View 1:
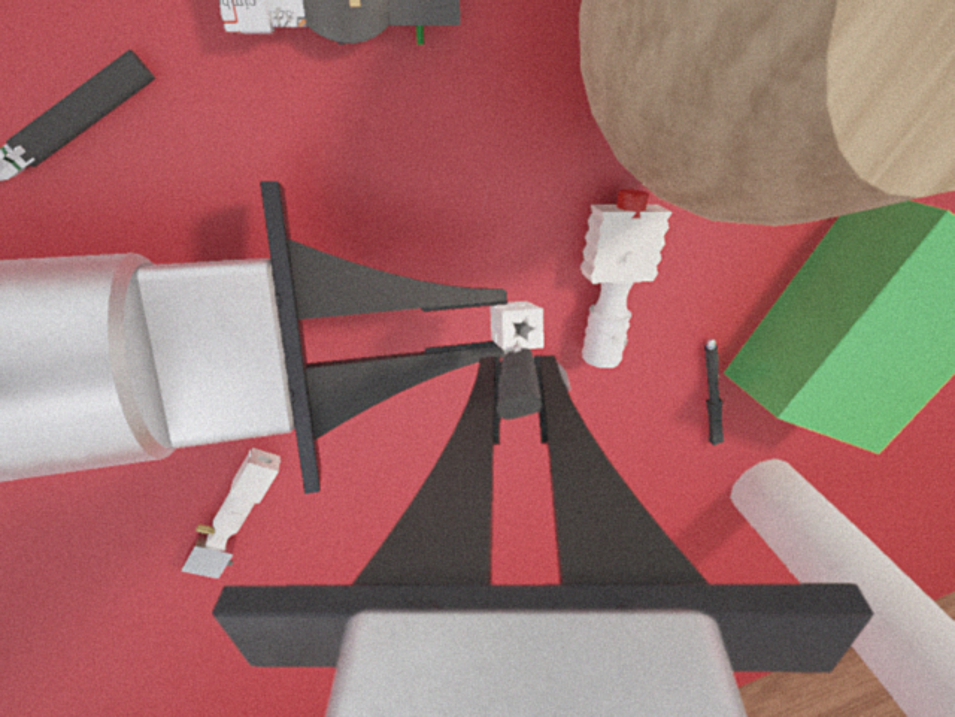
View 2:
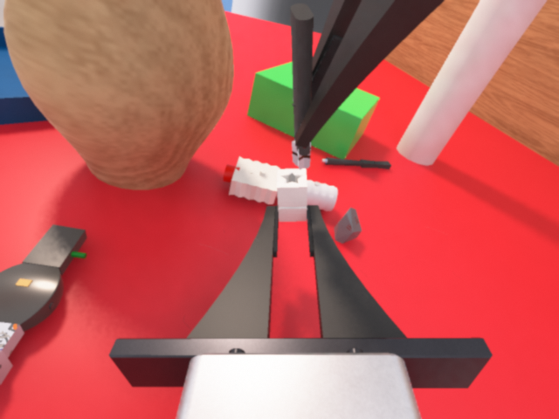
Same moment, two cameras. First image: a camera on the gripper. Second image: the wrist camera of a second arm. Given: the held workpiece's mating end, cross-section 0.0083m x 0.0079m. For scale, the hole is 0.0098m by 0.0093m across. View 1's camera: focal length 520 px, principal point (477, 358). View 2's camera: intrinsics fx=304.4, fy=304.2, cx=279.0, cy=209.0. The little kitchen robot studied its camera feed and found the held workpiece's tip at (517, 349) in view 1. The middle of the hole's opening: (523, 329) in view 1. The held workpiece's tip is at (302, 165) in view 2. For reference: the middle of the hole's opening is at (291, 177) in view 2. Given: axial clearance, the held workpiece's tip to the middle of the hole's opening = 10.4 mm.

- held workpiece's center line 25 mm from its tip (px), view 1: (517, 366)
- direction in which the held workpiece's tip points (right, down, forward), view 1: [0.07, -0.22, 0.97]
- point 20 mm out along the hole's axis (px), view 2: (291, 141)
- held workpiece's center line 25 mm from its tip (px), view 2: (302, 121)
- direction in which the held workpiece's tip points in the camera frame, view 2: [0.07, 0.56, 0.83]
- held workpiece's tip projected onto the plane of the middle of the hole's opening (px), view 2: (302, 183)
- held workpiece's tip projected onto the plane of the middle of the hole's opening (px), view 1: (510, 343)
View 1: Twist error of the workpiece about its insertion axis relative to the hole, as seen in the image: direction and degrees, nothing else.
counterclockwise 13.3°
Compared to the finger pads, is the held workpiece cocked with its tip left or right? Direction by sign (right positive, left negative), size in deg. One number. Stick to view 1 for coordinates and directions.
0.0
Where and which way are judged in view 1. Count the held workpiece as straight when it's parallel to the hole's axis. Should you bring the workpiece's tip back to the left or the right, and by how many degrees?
The left, 13.8°
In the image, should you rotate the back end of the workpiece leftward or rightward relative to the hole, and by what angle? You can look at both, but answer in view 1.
Rightward, 13.8°
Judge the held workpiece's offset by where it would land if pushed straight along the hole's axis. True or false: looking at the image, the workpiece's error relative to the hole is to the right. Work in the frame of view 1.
False
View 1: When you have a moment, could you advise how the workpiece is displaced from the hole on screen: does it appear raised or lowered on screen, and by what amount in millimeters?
Lowered, 5.1 mm
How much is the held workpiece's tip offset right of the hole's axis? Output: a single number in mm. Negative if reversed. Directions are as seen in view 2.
5.0
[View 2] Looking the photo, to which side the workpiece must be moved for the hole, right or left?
Left
